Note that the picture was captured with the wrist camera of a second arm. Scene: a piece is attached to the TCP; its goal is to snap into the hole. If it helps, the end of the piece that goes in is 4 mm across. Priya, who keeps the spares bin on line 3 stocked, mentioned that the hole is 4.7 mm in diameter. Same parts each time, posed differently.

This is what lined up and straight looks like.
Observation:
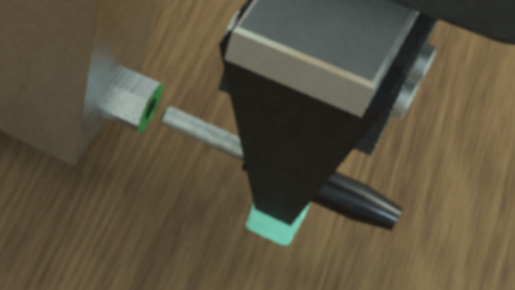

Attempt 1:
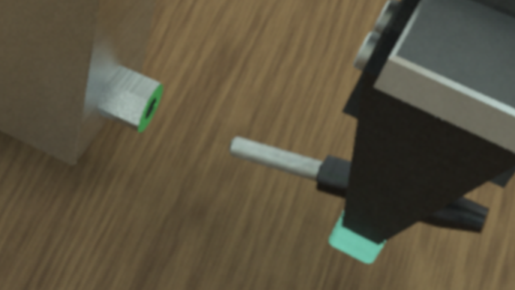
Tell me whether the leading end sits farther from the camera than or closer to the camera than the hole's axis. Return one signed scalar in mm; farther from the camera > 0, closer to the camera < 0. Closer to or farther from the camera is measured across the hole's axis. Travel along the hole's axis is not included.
4.1

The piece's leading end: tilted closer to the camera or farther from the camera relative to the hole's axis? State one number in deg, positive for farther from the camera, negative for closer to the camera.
8

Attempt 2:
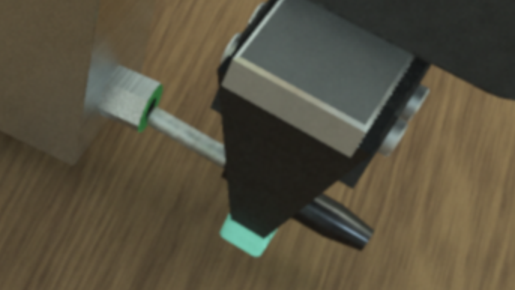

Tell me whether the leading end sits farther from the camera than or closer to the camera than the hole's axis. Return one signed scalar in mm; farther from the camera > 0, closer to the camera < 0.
0.0

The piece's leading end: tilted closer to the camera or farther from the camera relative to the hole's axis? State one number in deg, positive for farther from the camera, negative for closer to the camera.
-2

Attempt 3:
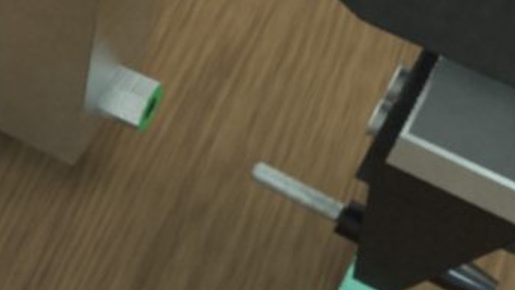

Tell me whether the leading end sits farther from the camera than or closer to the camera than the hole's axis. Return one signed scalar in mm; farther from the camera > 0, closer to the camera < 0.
2.3

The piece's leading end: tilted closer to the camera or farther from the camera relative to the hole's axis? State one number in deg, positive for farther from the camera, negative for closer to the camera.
-2

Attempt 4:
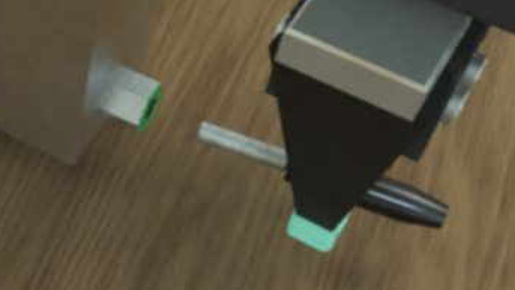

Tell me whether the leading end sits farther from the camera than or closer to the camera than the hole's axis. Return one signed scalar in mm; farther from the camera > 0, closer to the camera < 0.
-0.2

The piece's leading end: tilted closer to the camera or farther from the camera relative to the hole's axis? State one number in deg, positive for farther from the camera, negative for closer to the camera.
-5

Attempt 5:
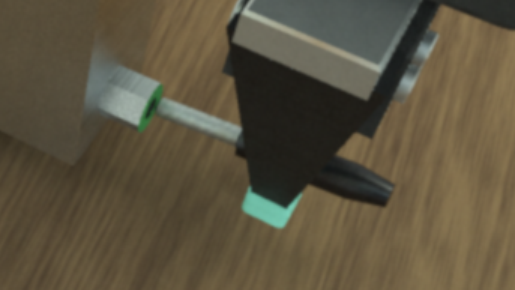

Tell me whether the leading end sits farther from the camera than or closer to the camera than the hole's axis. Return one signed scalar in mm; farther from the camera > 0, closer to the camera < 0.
4.0

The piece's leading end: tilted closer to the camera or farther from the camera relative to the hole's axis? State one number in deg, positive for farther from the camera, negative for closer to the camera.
4

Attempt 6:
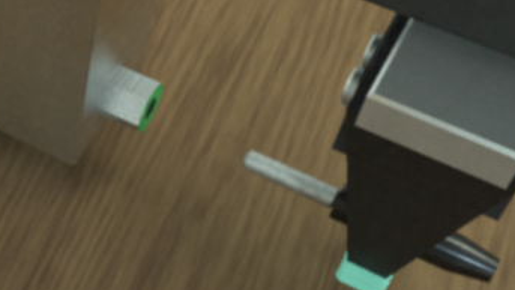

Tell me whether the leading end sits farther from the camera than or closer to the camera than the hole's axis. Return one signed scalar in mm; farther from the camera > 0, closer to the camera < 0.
-1.1

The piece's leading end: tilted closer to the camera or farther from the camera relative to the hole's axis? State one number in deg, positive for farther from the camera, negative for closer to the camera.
0

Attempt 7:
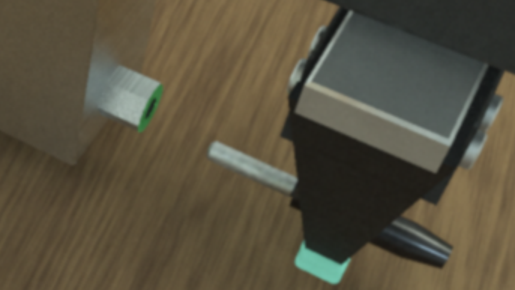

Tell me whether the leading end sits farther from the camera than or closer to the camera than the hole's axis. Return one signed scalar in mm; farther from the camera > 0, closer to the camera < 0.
2.7

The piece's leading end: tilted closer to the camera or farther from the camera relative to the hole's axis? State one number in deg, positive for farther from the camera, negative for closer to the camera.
0
